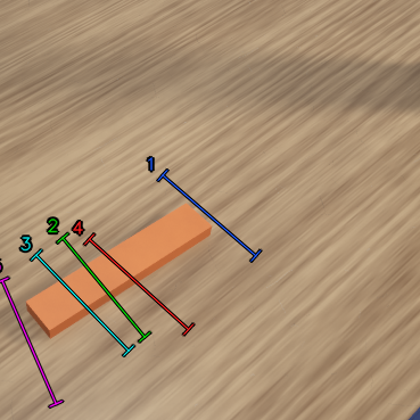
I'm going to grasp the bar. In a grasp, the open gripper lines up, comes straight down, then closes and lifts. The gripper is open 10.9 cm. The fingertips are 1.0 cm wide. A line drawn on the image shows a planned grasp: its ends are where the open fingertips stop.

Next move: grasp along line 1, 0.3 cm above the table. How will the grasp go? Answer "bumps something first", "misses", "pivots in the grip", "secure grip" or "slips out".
misses
